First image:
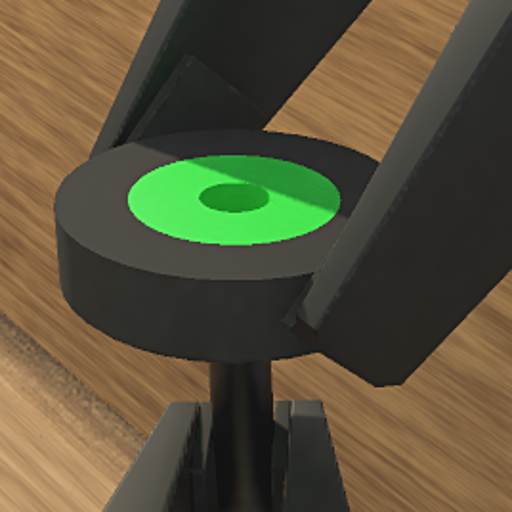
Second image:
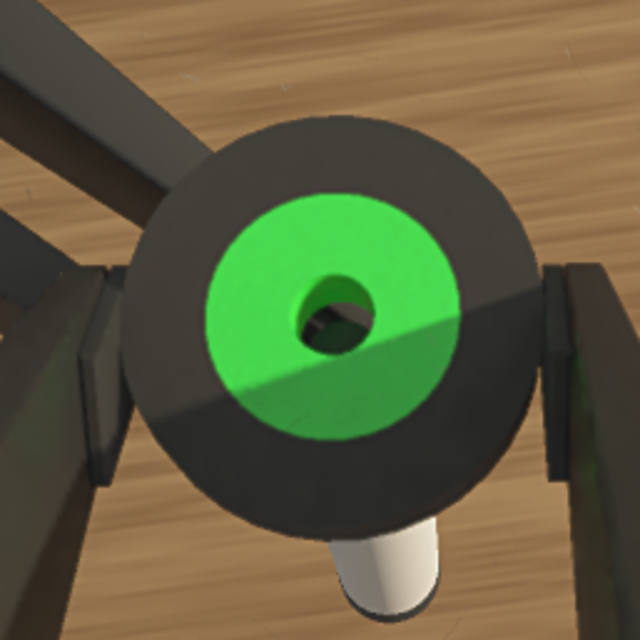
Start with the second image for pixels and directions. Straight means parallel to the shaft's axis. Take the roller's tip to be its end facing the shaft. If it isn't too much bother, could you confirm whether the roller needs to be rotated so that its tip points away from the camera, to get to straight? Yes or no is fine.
No

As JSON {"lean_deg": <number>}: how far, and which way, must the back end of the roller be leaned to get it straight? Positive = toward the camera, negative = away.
{"lean_deg": -2}

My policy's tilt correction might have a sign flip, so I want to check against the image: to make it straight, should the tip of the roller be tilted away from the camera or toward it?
The tip should be tilted toward the camera.
